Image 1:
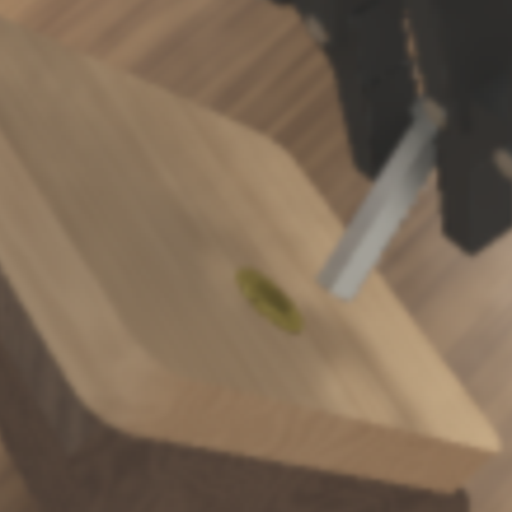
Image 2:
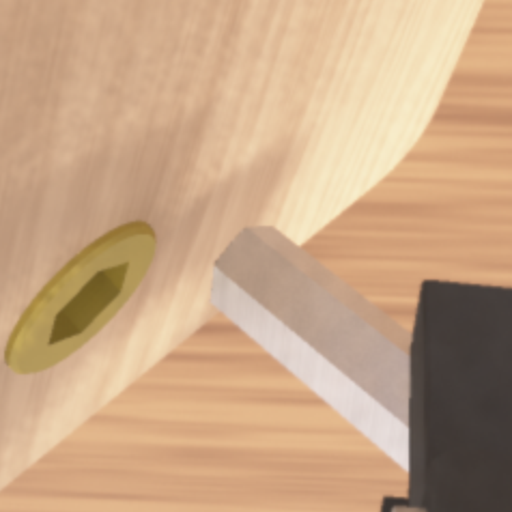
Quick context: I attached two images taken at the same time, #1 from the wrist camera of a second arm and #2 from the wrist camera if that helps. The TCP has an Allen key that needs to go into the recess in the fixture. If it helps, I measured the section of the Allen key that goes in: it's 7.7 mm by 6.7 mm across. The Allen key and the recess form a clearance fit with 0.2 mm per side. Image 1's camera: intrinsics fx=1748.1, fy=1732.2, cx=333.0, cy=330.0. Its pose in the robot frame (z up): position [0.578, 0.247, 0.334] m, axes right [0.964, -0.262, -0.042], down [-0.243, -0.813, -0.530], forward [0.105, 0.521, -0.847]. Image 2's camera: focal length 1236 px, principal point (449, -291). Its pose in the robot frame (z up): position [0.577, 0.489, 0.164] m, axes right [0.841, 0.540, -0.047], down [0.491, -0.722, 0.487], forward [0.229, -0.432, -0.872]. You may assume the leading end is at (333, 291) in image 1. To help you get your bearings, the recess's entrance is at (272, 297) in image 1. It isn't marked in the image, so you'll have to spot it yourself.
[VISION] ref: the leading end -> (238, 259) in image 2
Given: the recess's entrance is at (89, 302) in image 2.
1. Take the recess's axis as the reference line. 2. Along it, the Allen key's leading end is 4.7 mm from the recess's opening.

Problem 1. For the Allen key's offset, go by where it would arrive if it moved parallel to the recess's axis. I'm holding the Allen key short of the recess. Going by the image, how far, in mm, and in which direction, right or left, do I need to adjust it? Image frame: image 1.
6 mm, left
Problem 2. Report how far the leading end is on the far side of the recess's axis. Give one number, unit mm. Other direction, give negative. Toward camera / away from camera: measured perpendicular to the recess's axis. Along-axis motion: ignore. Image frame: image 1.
+10
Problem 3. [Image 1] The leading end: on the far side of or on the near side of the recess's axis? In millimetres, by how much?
far side, 10 mm
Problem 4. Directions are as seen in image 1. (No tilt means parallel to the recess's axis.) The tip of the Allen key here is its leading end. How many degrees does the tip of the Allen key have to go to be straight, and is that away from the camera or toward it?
6°, away from the camera
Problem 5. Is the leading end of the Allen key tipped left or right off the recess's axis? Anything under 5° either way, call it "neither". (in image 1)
right
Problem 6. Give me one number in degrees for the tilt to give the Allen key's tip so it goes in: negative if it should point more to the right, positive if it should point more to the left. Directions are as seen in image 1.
+12°
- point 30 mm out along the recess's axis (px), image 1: (402, 165)
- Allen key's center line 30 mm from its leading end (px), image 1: (431, 136)
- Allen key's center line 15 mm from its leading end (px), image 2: (368, 366)
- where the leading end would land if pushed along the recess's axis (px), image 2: (201, 221)
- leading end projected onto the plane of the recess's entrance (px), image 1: (313, 310)
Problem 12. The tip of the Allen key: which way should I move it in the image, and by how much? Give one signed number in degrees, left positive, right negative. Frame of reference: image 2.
-5°
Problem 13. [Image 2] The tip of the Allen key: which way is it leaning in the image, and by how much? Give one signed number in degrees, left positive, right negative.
5°
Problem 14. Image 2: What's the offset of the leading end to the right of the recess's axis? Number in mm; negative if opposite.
+10
